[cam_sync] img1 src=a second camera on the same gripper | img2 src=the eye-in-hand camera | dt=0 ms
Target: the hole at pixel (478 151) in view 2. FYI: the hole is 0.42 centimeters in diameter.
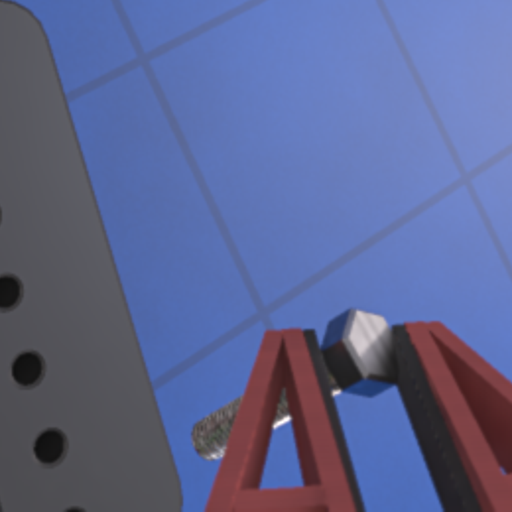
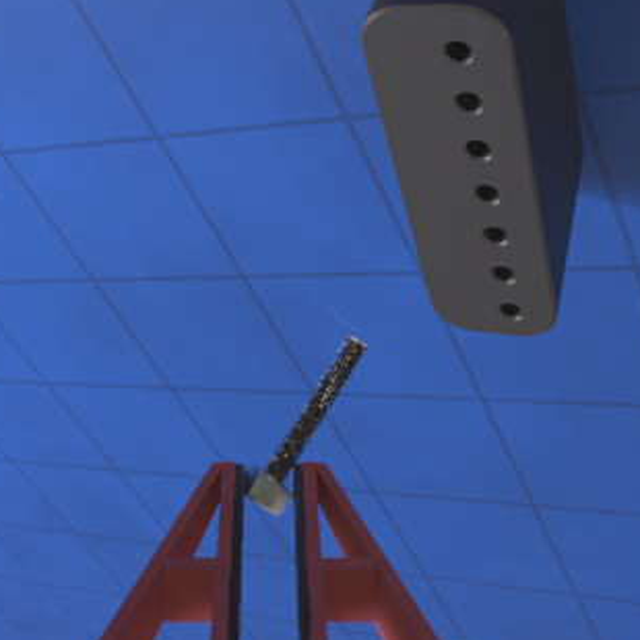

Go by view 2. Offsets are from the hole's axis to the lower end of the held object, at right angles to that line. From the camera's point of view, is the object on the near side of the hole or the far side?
The far side.
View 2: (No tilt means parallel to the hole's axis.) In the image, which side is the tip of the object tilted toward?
Right
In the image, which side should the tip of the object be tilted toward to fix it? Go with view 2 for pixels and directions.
Left
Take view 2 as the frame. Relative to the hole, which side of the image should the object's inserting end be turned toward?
Left
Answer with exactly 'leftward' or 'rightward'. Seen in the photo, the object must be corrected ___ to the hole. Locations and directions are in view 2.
rightward
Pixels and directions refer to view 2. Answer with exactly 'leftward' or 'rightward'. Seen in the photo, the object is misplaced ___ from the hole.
leftward
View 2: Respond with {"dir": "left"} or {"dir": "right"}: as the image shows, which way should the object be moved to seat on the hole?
{"dir": "right"}
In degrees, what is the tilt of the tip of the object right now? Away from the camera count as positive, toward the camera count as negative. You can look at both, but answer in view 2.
-30.0°
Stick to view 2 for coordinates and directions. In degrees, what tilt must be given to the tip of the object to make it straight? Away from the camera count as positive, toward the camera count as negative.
+30.0°
